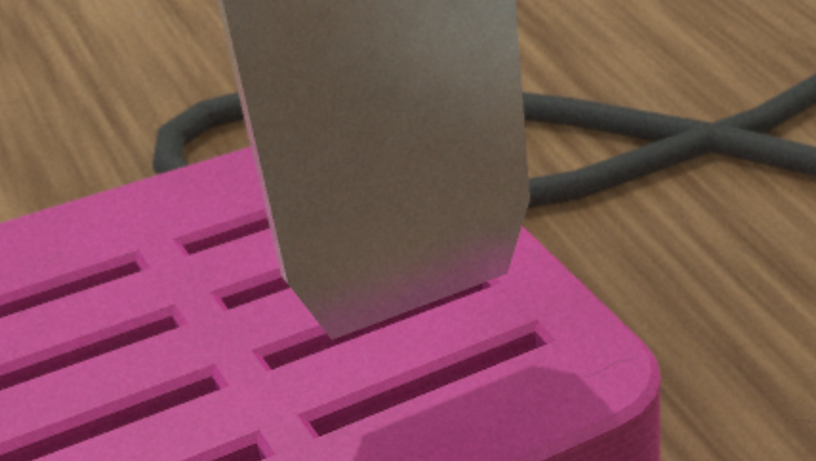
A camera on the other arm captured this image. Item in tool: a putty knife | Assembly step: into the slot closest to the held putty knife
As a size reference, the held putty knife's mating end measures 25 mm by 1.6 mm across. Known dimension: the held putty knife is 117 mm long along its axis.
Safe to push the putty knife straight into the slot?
Yes. It's lined up and straight, so push it straight in.
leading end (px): (420, 303)
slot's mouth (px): (431, 376)
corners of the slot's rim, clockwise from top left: (307, 416), (534, 325), (547, 338), (318, 431)
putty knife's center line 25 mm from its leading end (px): (385, 70)
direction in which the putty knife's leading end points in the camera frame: [-0.01, 0.72, 0.69]
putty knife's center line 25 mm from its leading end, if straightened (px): (385, 70)
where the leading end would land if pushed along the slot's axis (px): (431, 376)
